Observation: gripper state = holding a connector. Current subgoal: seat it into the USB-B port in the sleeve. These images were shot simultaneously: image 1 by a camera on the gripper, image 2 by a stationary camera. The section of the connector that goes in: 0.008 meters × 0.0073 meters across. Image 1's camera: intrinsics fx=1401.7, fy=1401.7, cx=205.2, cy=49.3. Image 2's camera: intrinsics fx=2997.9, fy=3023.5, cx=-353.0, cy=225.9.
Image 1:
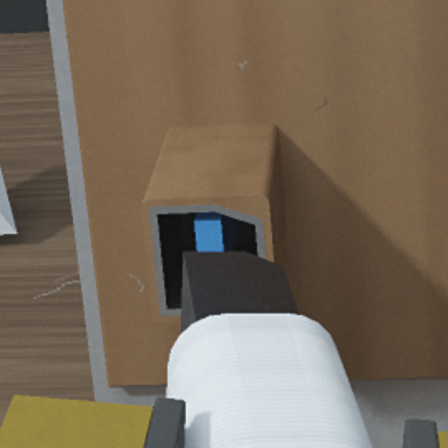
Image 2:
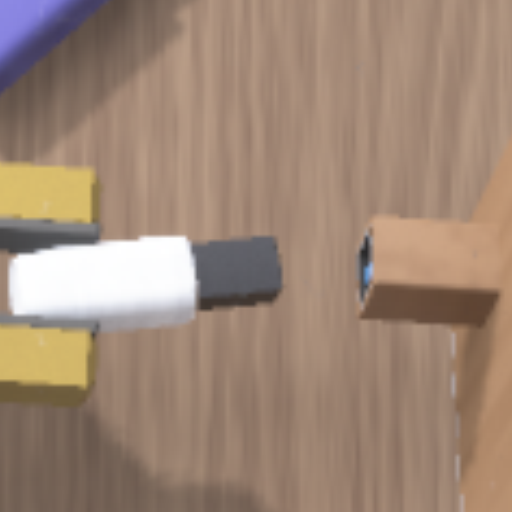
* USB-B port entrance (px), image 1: [209, 260]
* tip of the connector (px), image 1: [231, 299]
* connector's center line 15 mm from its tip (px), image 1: [256, 407]
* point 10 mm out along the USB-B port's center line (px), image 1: [197, 318]
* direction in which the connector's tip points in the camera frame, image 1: [-0.09, -0.28, 0.96]
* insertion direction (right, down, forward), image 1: [0.10, -0.30, 0.95]
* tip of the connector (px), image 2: [274, 270]
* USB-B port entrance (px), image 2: [364, 267]
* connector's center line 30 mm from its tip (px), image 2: [56, 292]
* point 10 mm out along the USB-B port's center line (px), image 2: [291, 262]
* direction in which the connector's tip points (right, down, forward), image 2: [0.99, -0.10, 0.05]
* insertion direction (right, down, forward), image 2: [1.00, 0.07, -0.04]
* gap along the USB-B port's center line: 13 mm
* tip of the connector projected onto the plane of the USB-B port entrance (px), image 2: [370, 277]
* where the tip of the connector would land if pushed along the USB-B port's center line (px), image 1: [243, 226]
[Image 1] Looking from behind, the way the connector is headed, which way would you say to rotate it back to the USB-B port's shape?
Counterclockwise.
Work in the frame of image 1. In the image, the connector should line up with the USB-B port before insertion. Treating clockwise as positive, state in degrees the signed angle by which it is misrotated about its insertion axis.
+7.1°
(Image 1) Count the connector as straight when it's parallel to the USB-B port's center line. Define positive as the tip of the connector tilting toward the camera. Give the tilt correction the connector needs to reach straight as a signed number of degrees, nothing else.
2.7
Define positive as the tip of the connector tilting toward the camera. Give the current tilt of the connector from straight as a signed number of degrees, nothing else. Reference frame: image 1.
-2.7
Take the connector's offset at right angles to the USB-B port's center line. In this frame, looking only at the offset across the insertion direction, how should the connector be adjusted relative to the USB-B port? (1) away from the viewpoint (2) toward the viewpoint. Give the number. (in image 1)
1
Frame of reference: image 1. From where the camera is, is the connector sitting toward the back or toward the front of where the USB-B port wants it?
front
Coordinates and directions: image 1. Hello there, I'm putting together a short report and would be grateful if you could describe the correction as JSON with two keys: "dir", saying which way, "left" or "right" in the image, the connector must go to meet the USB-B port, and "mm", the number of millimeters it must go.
{"dir": "left", "mm": 2}
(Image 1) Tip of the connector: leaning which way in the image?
Left
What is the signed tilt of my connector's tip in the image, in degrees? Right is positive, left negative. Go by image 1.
-10.4°
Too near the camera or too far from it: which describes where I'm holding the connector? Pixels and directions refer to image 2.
Too near the camera.
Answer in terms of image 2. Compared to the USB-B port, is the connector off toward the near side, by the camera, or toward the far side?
Toward the near side, 4 mm.
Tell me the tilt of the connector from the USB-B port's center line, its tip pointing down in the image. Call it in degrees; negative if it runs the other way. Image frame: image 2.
-9.5
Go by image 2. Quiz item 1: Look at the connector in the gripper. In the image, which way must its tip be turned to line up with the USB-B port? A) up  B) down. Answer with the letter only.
B
